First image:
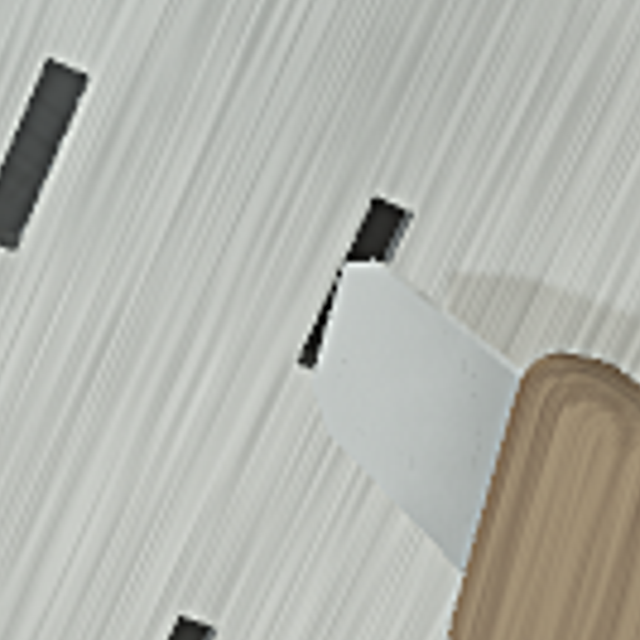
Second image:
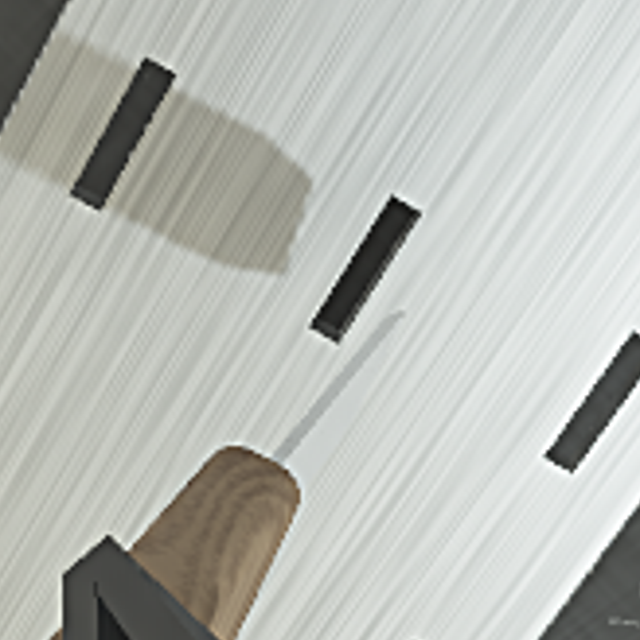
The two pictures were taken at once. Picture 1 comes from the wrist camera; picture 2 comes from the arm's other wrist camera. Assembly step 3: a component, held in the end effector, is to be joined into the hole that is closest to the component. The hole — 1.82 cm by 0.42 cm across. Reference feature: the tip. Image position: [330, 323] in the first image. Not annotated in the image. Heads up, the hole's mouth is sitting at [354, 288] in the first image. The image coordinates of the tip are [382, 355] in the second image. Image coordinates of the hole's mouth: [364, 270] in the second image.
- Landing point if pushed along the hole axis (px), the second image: [382, 300]
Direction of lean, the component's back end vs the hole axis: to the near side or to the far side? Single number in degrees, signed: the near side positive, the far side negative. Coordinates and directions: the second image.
-2.1
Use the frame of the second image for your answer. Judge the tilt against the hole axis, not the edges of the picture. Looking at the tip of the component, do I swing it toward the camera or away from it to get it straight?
Away
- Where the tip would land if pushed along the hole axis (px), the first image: [327, 255]
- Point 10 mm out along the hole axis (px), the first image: [357, 324]
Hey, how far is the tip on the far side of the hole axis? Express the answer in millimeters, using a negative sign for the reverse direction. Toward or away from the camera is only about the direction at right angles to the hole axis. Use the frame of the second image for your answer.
4
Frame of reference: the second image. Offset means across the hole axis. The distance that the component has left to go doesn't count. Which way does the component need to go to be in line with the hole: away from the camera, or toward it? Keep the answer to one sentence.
It needs to go toward the camera.
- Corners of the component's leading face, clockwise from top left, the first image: [344, 261], [351, 262], [317, 385], [310, 383]
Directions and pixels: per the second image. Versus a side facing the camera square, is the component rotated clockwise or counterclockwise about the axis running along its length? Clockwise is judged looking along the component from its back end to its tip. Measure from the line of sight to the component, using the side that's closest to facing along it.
Counterclockwise
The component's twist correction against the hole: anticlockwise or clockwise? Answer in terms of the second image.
The twist correction is clockwise.
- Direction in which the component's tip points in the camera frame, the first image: [-0.45, -0.28, 0.85]
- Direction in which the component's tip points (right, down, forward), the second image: [0.40, -0.43, 0.81]
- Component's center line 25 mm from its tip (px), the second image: [310, 445]
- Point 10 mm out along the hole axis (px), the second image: [363, 298]
